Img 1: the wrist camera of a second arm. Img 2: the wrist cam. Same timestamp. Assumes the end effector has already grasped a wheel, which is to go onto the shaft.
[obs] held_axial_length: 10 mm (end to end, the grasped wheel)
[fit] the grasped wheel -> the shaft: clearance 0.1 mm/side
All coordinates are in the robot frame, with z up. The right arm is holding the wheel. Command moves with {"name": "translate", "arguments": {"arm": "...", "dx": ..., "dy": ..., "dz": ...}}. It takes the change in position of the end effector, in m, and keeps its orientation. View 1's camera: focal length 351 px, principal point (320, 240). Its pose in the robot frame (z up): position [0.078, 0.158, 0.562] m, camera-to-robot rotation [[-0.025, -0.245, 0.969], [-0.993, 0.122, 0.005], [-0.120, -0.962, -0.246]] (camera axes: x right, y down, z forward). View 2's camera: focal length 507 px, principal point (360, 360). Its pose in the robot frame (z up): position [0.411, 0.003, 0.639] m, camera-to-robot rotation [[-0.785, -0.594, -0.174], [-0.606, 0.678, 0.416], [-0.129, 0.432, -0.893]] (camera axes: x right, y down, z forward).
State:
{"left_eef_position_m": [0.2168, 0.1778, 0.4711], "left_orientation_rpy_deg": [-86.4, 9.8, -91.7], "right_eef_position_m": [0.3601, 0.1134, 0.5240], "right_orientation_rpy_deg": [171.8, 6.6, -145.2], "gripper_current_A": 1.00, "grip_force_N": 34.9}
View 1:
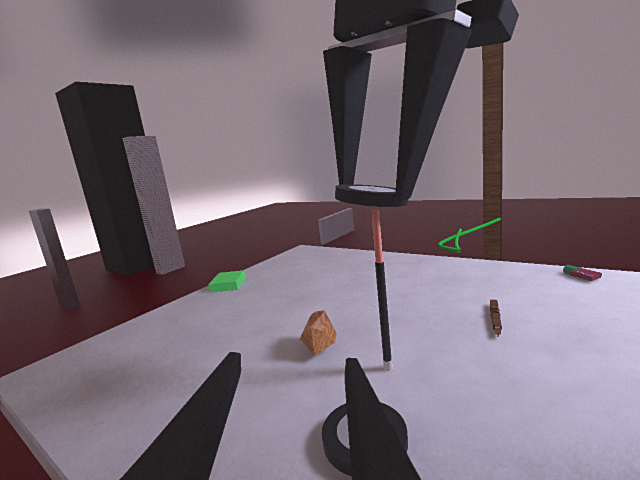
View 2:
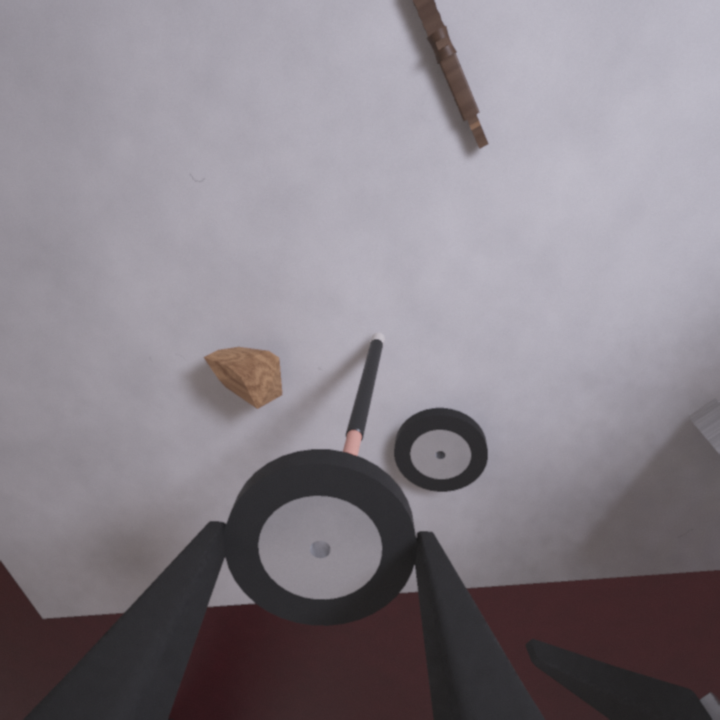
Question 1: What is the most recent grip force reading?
34.9 N

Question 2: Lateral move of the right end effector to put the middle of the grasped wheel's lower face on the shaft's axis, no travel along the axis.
{"name": "translate", "arguments": {"arm": "right", "dx": -0.0018, "dy": -0.0025, "dz": 0.0000}}
